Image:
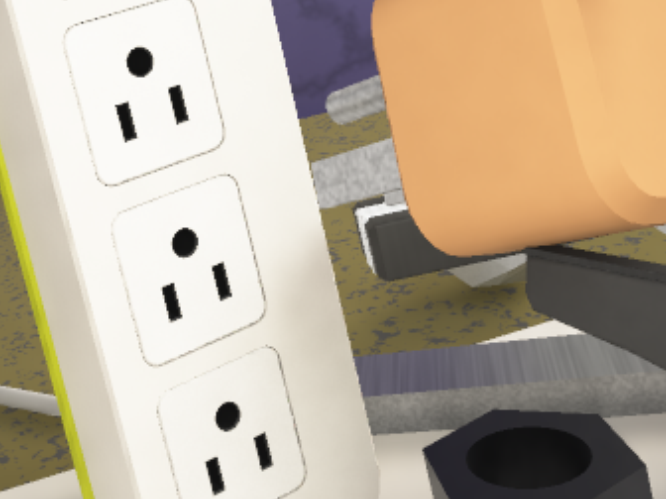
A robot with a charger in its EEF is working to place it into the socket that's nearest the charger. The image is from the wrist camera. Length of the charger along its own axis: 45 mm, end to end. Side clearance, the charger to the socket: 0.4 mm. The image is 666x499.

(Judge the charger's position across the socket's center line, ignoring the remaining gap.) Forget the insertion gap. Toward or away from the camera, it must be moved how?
Away from the camera

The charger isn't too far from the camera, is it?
No, it isn't.

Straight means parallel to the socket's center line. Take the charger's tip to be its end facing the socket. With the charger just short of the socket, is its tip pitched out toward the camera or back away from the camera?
Out toward the camera

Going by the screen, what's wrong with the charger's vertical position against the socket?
It's low

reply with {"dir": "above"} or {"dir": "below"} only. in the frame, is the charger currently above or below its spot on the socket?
{"dir": "below"}

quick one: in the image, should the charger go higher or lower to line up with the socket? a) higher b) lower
a

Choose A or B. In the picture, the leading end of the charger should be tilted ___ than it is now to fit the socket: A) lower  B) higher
B

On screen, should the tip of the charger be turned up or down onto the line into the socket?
up

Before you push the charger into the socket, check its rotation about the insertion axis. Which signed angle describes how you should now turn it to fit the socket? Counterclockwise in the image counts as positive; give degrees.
+16.5°

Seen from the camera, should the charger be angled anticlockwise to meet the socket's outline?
Yes

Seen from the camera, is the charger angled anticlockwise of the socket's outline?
No
